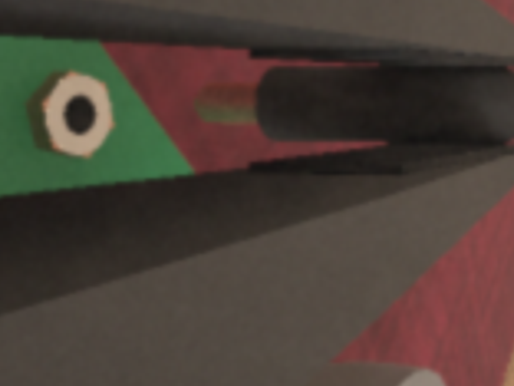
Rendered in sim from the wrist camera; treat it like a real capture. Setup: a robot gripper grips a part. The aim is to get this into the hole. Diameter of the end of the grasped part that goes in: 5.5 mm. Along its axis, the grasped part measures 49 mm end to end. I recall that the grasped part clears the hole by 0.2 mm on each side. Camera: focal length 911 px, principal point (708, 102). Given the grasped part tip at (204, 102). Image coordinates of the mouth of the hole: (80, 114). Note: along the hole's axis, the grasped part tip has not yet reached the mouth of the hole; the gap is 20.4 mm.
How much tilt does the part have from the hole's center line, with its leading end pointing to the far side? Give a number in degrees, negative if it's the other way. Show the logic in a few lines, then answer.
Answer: If it were straight, the part would be seen about 53° from end-on
It's seen about 53° from end-on
Its rear end leans 53 - 53 = 0°
Final answer: 0
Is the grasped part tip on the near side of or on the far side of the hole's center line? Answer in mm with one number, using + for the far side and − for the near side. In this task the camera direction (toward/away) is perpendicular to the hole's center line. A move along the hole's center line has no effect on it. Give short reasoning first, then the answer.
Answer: Leading end at (204, 102), hole at (80, 114)
Gap along the axis ≈ 20.4 mm
Pushed straight in, it lands at (71, 101)
Its miss has a component of 8.5 px to the near side
Scale that way ≈ 5.76 px/mm
Offset = 8.5 / 5.76 = 1.5 mm
Final answer: -1.5
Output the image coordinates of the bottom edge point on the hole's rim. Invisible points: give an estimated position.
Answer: (79, 135)
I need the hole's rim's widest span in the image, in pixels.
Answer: 41 px
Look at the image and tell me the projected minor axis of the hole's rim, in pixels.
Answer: 33 px
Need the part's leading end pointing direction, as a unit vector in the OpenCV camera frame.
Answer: [-0.99, -0.01, 0.13]
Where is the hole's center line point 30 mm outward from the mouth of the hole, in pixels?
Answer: (274, 116)
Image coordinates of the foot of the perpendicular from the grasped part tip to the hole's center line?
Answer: (211, 116)
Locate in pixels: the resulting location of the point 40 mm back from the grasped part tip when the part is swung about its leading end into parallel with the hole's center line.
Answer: (480, 105)
